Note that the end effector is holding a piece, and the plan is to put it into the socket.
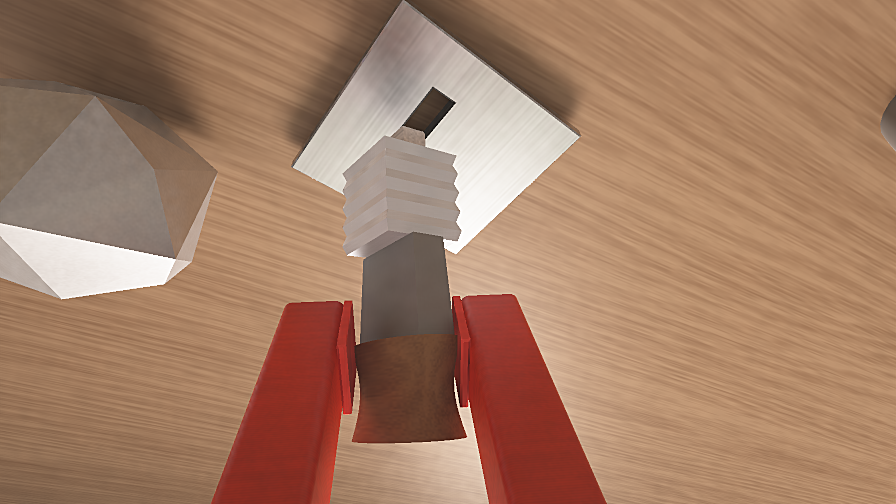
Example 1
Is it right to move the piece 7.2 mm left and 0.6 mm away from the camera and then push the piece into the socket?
No. That move goes the wrong way. Swing the piece's rear end 3° left and 29° towards the camera, pivoting on its tip. Turn it 4° clockwise, as seen from its rear end. Shift the piece 7.2 mm right and 0.6 mm away from the camera. Then guide it straight in.
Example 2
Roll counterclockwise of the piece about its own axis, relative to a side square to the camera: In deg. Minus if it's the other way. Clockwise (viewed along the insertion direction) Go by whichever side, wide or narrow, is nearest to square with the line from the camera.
-31
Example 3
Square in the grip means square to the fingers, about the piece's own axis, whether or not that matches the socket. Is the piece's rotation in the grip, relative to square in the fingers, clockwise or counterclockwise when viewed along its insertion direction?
Clockwise
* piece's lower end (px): [397, 142]
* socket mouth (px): [425, 118]
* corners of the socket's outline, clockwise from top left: [433, 89], [452, 103], [417, 145], [398, 133]
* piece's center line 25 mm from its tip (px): [400, 236]
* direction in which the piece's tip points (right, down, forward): [-0.06, -0.96, 0.28]
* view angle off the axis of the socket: 30°
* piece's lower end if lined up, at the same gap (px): [425, 145]
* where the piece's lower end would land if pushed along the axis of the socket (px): [398, 115]
